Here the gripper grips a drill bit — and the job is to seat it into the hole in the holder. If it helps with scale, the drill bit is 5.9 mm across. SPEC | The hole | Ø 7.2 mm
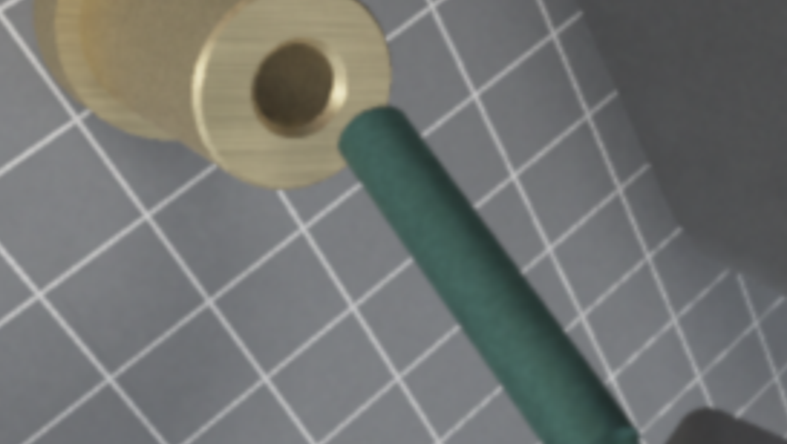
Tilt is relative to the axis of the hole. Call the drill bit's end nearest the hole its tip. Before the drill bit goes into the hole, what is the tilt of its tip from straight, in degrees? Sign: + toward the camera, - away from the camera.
+9°

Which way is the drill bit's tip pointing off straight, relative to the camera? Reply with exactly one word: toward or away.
toward

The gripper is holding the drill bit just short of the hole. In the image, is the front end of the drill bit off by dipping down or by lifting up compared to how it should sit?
up

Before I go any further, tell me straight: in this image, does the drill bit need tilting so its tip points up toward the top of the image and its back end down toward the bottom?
No

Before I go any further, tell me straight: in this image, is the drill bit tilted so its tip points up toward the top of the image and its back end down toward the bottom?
Yes
